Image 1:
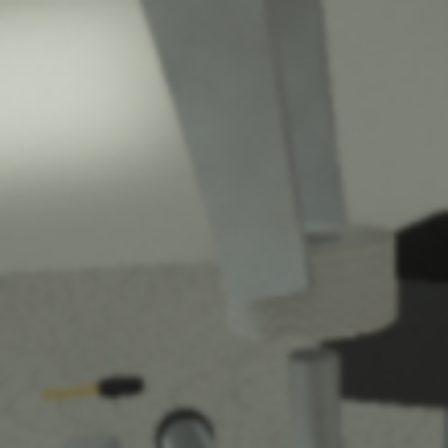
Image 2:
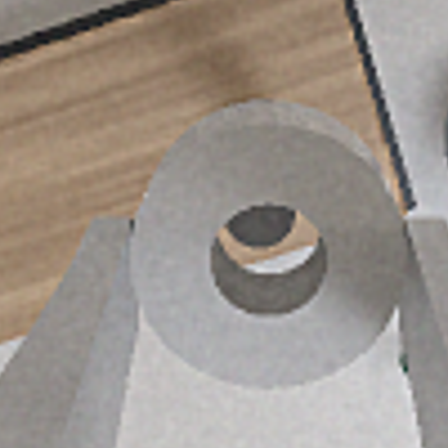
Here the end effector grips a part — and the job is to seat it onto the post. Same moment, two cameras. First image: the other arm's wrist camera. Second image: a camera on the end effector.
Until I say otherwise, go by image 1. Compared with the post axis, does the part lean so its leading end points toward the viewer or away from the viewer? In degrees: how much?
0°
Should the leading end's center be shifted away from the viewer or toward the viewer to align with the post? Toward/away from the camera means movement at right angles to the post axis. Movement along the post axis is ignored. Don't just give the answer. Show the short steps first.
Image 1: leading end at [312, 319], post at [312, 354]
Image 2: leading end at [269, 223], post at [259, 213]
Let g be the gap along the axis, d the offset away from image 1's camera, and s the offset to the right in image 1
s ≈ 0.3 mm
In image 1 it looks 6.6 mm out along the axis: 0.96 g + 0.27 d = 6.6
In image 2 it looks 1.3 mm across the axis (right is positive): -0.97 d - 0.25 s = 1.3
Solving: g = 7.3 mm, d = -1.4 mm
=> away
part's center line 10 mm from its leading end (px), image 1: [309, 269]
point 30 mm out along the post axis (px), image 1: [304, 202]
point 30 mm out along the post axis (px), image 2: [257, 285]
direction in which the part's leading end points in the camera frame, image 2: [0.00, -0.32, 0.95]
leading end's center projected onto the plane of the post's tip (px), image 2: [269, 209]
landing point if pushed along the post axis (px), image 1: [314, 356]
